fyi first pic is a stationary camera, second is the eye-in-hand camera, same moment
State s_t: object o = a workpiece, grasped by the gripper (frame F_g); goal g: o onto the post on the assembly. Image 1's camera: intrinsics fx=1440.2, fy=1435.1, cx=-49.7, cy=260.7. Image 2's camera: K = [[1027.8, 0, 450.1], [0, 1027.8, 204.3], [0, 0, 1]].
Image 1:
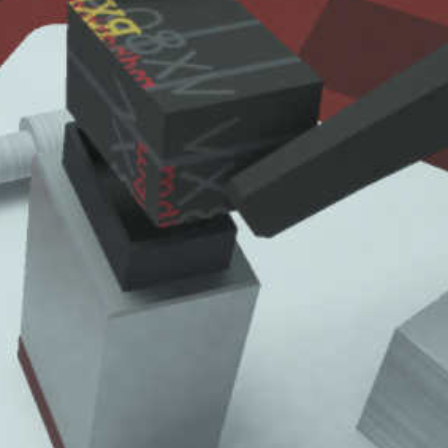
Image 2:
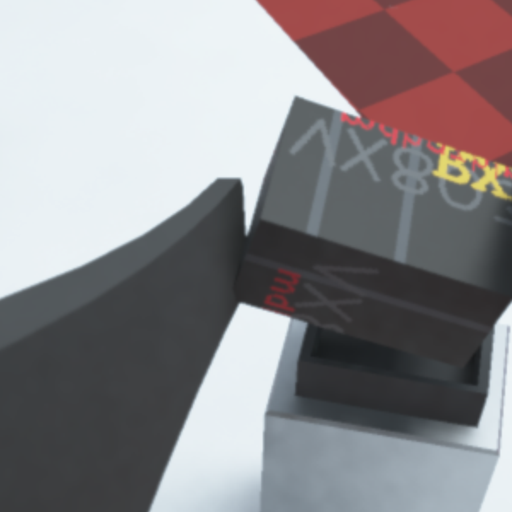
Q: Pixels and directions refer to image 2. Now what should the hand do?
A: Tilt the workpiece's upper end 13 deg to the left, pivoting on its lower end. Move the workpiece 7.6 mm to the right. Then guide it straight on.

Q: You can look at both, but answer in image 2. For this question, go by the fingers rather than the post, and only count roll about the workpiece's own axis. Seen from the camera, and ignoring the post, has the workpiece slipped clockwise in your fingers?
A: Yes

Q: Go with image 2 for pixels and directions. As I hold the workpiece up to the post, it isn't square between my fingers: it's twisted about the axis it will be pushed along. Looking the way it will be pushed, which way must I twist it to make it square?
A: Counterclockwise

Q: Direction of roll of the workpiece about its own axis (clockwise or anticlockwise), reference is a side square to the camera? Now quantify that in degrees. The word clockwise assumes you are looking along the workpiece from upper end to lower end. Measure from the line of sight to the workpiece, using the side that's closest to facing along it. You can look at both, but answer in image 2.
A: 14 deg anticlockwise
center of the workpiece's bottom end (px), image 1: (180, 150)
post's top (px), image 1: (149, 174)
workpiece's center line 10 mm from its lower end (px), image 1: (185, 90)
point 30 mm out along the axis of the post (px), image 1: (172, 25)
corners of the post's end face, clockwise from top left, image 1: (65, 122), (167, 102), (238, 228), (128, 253)
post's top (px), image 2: (401, 330)
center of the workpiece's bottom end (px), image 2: (359, 271)
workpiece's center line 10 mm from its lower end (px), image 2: (381, 230)
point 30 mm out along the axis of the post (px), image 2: (428, 193)
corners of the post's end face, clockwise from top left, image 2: (320, 270), (497, 302), (488, 394), (297, 360)
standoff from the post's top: 12.4 mm
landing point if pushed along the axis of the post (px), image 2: (352, 324)
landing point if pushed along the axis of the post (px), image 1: (170, 208)
